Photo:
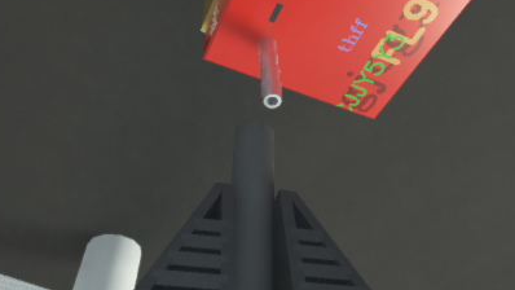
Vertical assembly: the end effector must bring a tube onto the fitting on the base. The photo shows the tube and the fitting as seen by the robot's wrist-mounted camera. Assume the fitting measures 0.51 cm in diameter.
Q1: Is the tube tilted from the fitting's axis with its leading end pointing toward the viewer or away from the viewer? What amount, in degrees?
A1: toward, 12°

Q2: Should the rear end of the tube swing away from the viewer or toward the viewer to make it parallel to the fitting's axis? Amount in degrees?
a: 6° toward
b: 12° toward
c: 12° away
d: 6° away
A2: b
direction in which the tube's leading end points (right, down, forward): [0.04, -0.77, 0.63]

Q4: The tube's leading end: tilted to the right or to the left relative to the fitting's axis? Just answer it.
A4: right

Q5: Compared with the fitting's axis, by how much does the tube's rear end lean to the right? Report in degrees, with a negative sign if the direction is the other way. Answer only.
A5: -4
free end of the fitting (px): [272, 101]
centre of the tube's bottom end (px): [254, 131]

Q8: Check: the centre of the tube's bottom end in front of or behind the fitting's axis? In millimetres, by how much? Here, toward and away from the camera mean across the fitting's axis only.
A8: behind, 6.5 mm

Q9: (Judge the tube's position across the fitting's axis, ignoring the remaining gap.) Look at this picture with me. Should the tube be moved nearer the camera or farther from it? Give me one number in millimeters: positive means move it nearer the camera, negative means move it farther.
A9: +6.5 mm
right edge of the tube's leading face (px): [274, 131]
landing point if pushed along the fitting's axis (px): [254, 124]
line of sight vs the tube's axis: 55°
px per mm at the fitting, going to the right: 4.5
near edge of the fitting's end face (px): [272, 94]
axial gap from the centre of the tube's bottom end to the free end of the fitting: 2.6 mm
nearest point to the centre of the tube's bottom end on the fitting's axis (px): [273, 108]
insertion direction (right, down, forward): [-0.02, -0.62, 0.79]
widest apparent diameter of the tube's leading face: 39 px
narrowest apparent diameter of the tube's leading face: 23 px
